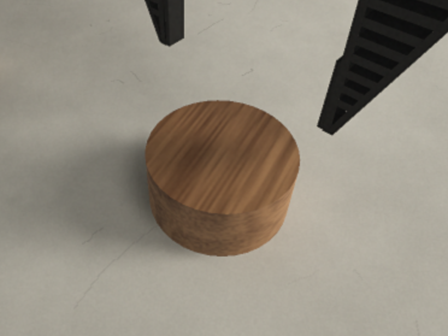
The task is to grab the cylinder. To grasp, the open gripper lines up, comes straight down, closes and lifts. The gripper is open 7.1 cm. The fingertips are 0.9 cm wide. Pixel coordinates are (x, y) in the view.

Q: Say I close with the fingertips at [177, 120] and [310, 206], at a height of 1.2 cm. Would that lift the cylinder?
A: Yes
